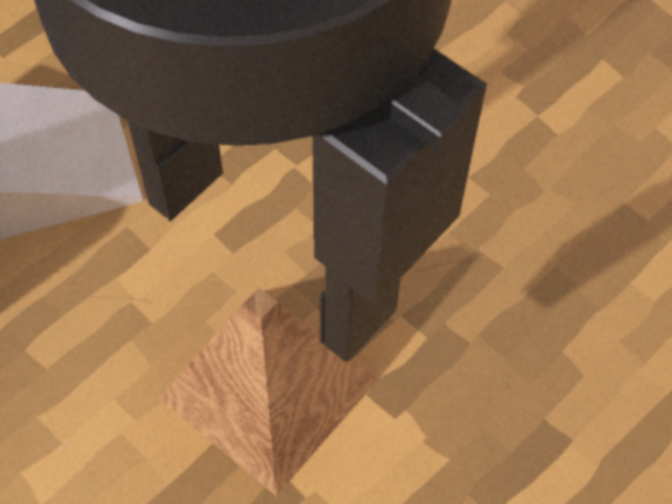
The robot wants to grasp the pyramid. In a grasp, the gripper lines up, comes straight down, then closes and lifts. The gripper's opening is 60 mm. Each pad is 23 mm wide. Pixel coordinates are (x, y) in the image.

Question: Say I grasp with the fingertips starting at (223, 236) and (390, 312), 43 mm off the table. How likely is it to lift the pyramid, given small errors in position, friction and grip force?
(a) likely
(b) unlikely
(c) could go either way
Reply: b
